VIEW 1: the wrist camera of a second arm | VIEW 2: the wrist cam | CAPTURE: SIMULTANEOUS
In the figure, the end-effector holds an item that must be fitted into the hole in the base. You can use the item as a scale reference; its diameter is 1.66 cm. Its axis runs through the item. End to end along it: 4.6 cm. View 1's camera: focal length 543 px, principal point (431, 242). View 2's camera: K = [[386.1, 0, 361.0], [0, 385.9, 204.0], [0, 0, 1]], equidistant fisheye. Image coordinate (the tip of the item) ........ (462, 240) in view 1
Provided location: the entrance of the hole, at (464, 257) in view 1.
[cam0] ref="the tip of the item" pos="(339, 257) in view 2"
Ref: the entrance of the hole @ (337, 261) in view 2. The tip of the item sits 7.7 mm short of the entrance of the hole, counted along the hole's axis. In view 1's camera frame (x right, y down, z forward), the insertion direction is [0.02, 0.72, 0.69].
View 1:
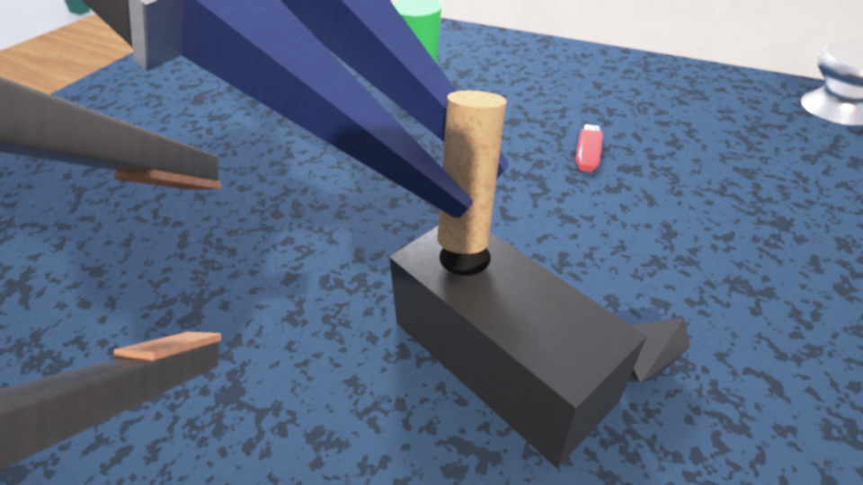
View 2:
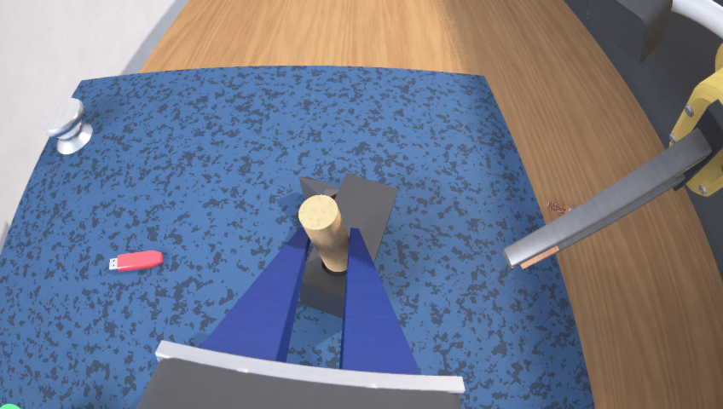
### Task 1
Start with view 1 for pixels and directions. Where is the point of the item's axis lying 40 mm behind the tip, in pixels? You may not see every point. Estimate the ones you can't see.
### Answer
(474, 120)

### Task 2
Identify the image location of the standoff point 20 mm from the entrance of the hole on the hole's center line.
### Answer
(466, 211)

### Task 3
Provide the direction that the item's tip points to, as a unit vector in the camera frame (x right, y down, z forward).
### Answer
[-0.06, 0.86, 0.50]

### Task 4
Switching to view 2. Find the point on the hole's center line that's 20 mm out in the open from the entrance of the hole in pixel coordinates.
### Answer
(339, 244)

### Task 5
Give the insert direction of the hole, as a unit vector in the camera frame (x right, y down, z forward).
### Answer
[-0.10, 0.56, 0.82]

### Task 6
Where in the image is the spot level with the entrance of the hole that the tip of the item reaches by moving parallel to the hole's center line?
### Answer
(338, 263)

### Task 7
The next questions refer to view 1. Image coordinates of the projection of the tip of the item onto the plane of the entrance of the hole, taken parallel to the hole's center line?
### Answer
(462, 256)

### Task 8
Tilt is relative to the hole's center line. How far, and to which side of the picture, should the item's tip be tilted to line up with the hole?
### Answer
4° to the right

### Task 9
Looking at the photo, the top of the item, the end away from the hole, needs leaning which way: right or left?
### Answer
left

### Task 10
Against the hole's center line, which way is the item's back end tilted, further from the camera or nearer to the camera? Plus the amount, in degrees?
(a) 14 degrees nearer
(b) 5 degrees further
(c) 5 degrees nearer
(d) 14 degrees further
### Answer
d

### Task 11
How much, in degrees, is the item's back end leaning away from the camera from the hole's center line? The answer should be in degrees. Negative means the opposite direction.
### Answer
14

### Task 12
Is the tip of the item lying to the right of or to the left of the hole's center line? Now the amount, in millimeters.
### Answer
left, 1 mm

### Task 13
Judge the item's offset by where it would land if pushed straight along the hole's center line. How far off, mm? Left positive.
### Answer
1 mm
